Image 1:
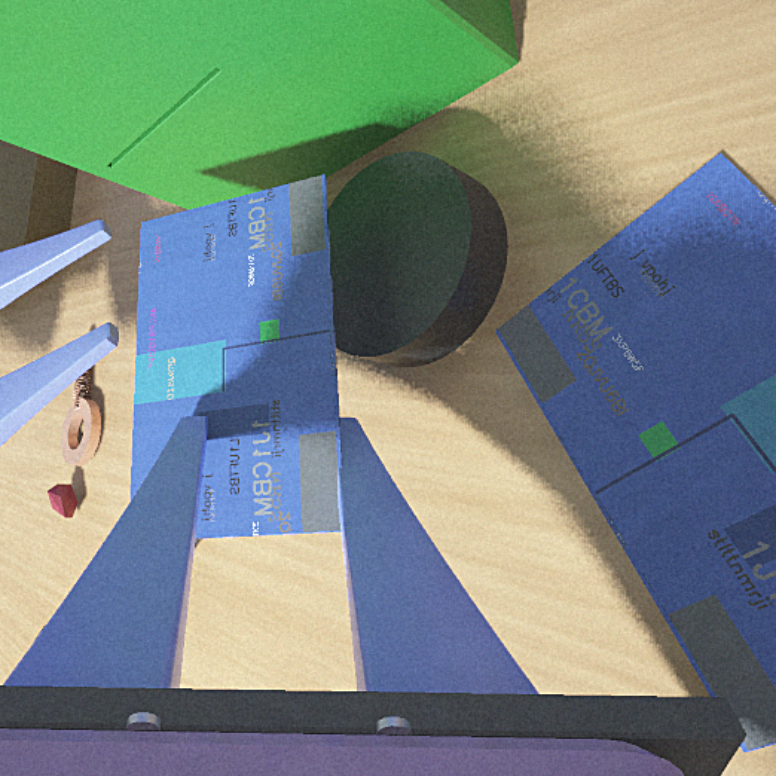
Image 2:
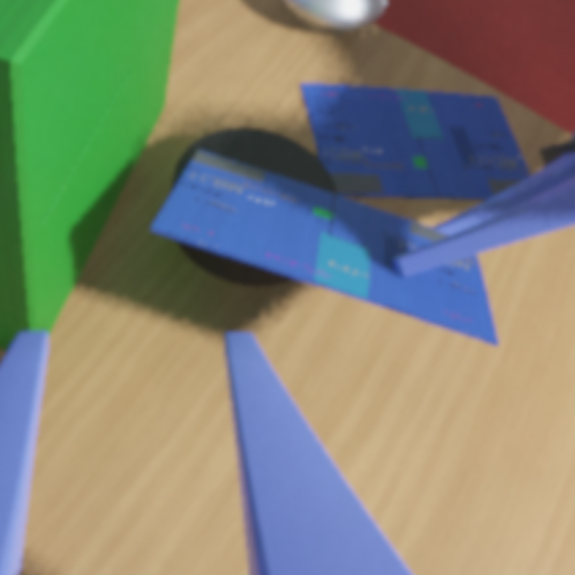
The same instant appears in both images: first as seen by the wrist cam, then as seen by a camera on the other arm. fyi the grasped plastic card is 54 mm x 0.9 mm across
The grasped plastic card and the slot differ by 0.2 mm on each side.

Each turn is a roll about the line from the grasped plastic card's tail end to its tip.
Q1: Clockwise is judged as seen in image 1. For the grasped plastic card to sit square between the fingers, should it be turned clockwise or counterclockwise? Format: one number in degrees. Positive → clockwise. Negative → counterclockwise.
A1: 24
